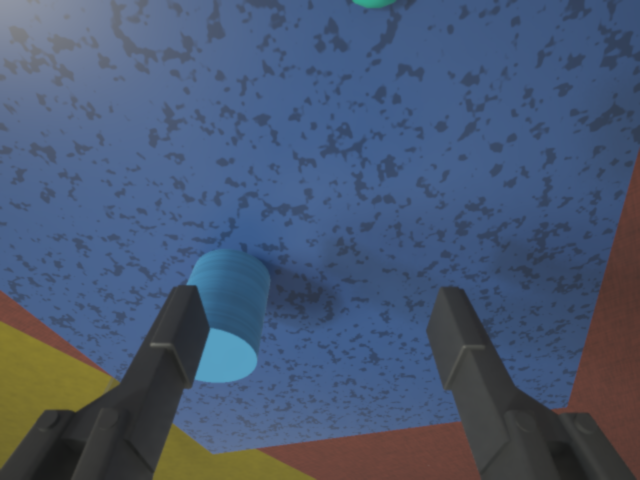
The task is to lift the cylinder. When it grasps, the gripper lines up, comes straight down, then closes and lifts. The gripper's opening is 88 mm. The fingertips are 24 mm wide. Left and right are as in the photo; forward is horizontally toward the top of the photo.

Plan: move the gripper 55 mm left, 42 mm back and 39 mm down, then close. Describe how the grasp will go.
It's held firmly, and lifts cleanly.

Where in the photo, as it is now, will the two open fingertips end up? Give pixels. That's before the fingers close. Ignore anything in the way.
[141, 304] and [299, 305]

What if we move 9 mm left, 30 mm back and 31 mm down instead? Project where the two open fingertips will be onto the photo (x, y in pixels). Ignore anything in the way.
[216, 301] and [387, 302]

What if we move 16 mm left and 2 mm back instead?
[163, 310] and [389, 312]

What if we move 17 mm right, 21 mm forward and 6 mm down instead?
[244, 257] and [488, 259]

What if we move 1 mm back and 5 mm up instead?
[201, 319] and [435, 320]
